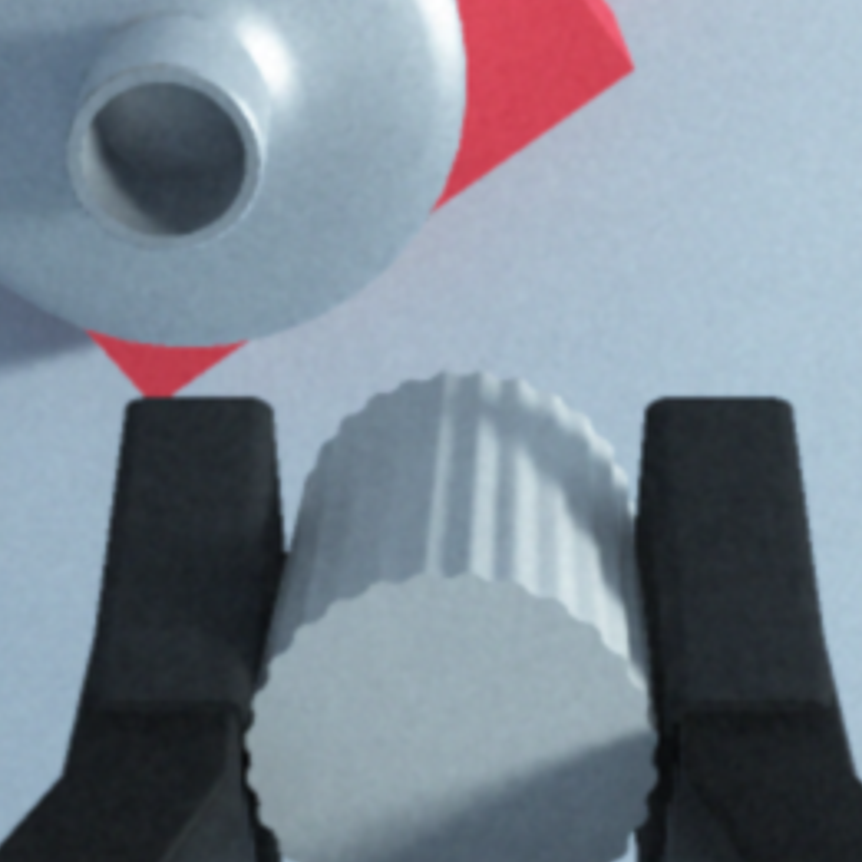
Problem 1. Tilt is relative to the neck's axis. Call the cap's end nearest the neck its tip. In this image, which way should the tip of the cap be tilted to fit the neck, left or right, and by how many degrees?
Left, 5 degrees
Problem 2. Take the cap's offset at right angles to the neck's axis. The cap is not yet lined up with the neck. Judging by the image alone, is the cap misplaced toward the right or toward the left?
Toward the right
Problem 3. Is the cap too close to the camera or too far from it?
Too far
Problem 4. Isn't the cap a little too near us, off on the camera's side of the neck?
No
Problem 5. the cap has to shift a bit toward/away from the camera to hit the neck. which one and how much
toward, 10.3 mm
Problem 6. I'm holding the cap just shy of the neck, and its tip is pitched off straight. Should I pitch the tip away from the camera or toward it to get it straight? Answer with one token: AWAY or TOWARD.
TOWARD
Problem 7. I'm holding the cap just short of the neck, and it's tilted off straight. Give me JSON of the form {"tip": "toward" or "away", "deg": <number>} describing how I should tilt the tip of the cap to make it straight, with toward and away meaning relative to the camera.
{"tip": "toward", "deg": 3}
